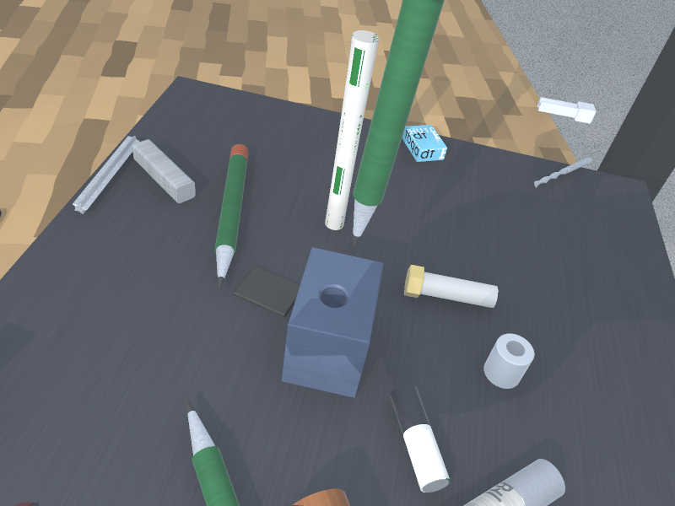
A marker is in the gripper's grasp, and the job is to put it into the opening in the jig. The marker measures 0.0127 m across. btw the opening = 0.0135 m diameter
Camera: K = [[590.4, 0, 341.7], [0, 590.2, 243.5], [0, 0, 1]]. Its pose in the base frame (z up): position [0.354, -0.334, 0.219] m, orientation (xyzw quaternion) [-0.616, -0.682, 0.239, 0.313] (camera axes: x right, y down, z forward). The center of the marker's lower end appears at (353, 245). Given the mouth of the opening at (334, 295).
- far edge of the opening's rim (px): (336, 286)
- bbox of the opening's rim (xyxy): [320, 285, 347, 306]
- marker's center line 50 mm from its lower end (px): (378, 157)
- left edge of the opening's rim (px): (320, 293)
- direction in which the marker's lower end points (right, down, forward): [-0.18, 0.68, 0.71]
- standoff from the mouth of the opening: 36.5 mm
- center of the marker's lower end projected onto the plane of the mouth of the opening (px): (343, 297)
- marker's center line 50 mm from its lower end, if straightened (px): (372, 154)
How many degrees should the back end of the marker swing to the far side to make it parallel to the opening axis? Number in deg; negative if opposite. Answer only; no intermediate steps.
1
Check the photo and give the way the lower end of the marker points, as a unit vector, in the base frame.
[-0.03, -0.05, -1.00]
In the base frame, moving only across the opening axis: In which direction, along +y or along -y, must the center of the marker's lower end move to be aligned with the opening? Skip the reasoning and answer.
-y
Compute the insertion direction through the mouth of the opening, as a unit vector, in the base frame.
[0.00, 0.00, -1.00]
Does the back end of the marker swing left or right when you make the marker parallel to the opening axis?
left
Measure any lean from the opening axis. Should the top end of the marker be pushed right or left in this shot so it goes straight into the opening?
Left.
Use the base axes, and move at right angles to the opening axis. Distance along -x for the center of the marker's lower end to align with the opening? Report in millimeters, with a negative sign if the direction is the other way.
0.5
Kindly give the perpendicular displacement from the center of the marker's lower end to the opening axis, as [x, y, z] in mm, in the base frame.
[-0.5, -4.6, 0.0]
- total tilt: 3°
